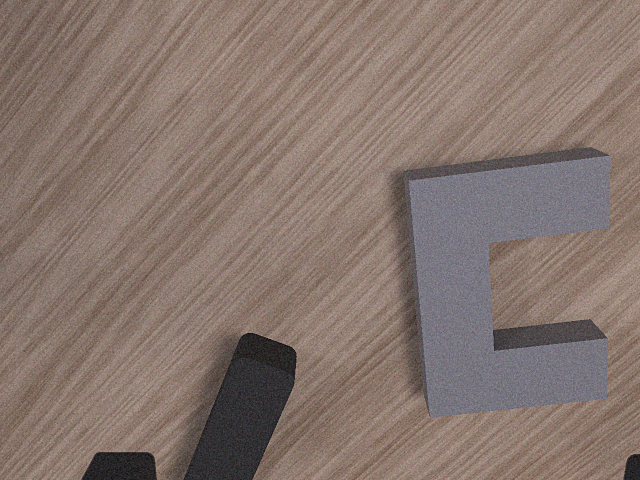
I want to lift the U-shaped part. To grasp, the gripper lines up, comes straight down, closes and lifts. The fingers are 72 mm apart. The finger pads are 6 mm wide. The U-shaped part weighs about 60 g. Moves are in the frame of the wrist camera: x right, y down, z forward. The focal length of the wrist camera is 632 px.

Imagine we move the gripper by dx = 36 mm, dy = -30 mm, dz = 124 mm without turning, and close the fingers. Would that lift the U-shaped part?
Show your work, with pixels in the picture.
Open fingertips: (351, 257) and (555, 257)
Their height above the table: 9 mm
Way in: clear.
The fingers overlap it by 7 mm from their tips.
Width at the pads: 25 mm
Once gripped, the pads press on it about 5° from head-on.
Weight: about 60 g
Center of mass: (493, 288), 21 mm horizontally from the middle of where it's gripped
The pads can hold that.
Answer: Yes.
